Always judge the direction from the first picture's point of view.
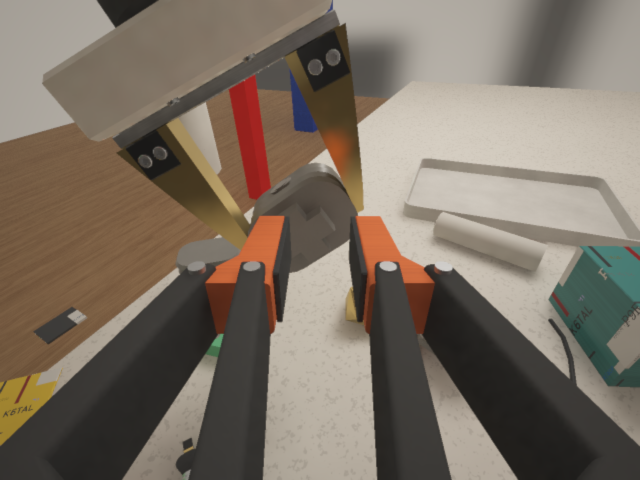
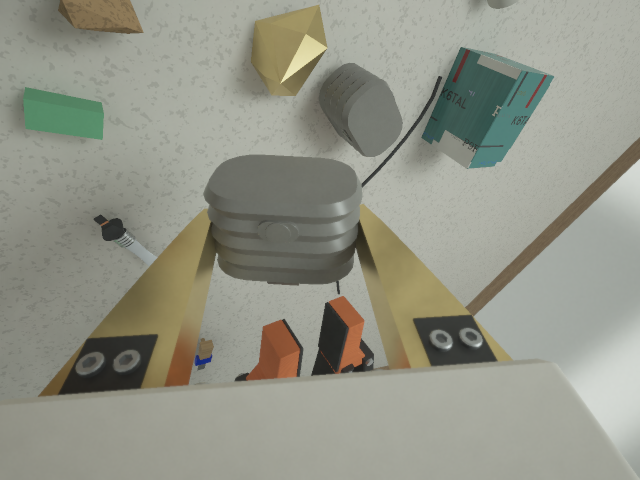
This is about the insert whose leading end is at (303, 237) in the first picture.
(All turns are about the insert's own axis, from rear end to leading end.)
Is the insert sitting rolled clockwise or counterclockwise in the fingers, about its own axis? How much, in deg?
Counterclockwise, 9°
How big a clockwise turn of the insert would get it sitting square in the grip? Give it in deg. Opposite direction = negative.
9
